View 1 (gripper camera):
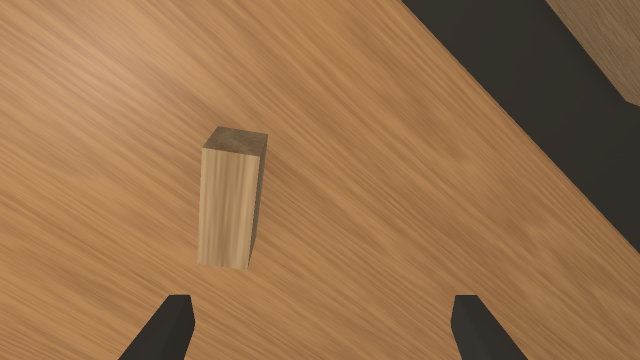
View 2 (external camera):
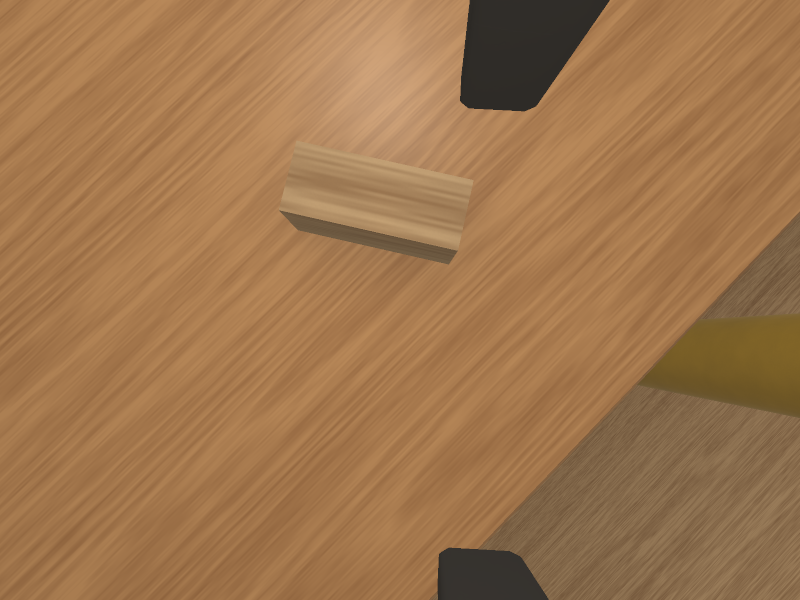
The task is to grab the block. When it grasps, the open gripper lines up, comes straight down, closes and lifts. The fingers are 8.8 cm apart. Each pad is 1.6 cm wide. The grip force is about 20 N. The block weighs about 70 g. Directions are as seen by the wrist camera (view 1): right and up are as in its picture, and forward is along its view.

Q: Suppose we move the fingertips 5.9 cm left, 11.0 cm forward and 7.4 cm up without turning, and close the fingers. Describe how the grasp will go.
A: A finger catches its edge, and pushes it aside.

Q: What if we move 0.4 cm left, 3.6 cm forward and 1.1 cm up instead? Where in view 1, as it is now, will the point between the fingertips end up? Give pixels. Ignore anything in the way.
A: (312, 257)

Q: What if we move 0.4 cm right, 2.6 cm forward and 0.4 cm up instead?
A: (332, 277)
